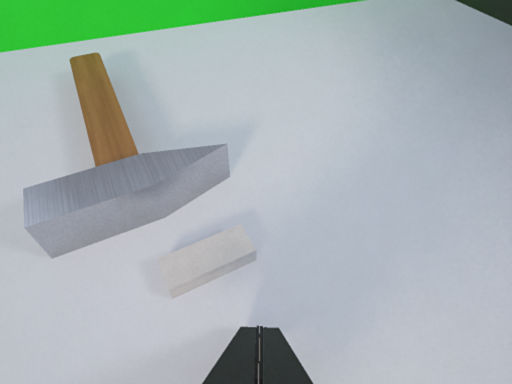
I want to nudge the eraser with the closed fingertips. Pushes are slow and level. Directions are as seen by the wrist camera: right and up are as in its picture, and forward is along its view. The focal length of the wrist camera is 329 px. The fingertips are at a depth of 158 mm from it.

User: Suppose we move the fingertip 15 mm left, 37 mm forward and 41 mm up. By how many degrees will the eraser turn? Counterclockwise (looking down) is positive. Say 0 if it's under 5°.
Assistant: 40
